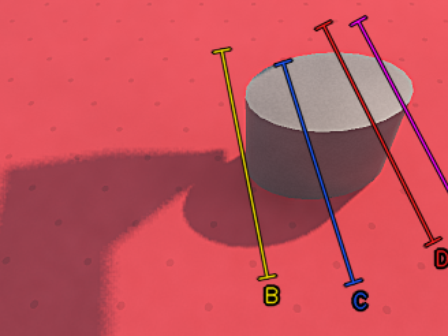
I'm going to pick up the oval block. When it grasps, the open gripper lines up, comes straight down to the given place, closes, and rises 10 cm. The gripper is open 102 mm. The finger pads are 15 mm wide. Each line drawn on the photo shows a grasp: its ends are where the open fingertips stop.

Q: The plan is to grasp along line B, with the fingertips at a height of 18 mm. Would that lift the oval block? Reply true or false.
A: false
